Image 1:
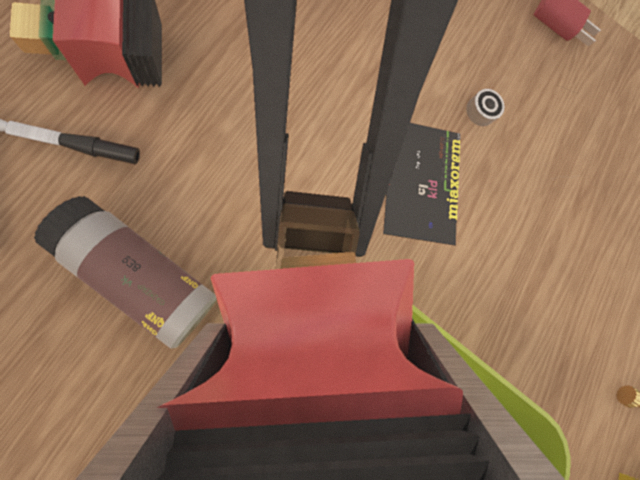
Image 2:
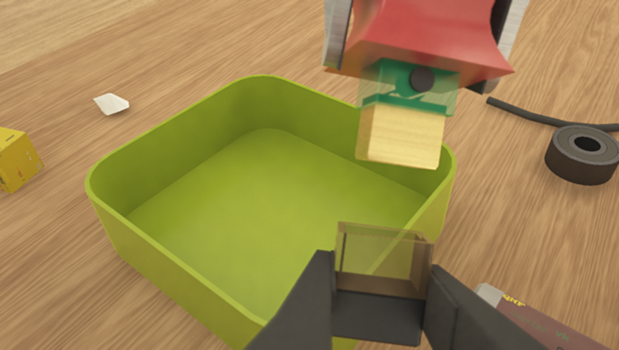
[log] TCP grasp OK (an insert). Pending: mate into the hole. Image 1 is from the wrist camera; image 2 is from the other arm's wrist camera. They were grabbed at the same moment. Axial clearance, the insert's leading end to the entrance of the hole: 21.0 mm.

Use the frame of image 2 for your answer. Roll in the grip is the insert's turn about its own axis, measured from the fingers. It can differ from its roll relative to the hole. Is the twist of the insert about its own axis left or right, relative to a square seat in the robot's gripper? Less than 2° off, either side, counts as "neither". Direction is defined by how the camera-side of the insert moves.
Right
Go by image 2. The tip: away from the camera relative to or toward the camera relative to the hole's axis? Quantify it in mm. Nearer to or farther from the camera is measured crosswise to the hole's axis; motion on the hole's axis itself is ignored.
Toward, 4 mm
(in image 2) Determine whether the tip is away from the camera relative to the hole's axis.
No
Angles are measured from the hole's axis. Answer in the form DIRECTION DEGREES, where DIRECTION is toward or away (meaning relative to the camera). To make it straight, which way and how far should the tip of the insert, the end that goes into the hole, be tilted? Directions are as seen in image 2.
away 4
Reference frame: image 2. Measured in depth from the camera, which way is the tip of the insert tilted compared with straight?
Toward the camera
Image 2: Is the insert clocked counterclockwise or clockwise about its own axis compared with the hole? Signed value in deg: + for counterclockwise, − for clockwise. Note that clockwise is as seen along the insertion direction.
+13
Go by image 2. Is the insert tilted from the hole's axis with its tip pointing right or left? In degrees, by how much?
Left, 1°
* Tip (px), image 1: [320, 272]
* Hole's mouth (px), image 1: [316, 250]
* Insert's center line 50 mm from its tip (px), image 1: [320, 433]
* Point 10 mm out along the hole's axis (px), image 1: [317, 265]
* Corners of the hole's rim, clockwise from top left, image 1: [286, 228], [352, 235], [345, 271], [282, 265]
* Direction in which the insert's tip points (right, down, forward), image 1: [0.00, -0.51, 0.86]
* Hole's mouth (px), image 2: [383, 231]
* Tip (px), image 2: [394, 164]
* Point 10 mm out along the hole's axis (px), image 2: [387, 199]
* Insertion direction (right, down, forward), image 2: [-0.12, 0.99, 0.07]
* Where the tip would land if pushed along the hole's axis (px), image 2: [385, 234]
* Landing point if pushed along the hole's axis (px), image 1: [318, 239]
